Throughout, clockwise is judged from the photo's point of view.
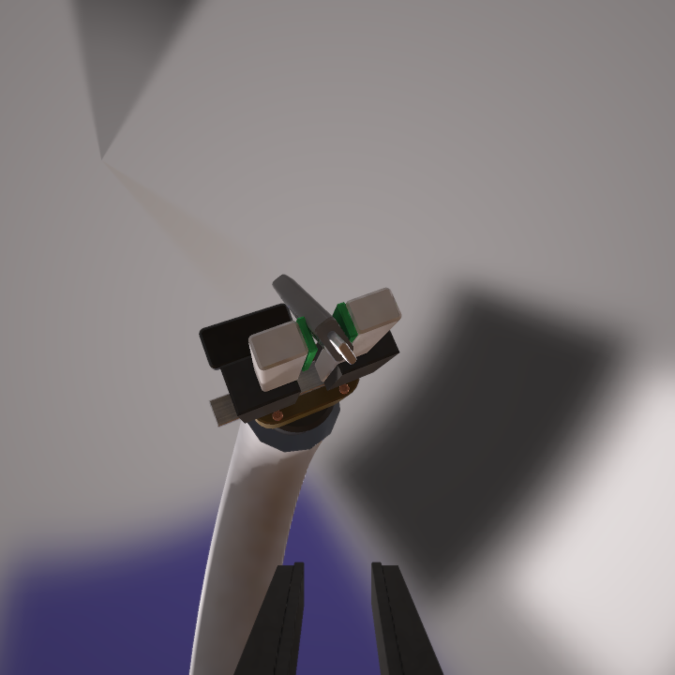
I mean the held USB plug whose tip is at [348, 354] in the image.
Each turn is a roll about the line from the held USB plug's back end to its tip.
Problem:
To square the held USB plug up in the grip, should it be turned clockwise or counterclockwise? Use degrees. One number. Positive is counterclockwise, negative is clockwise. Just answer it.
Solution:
-19
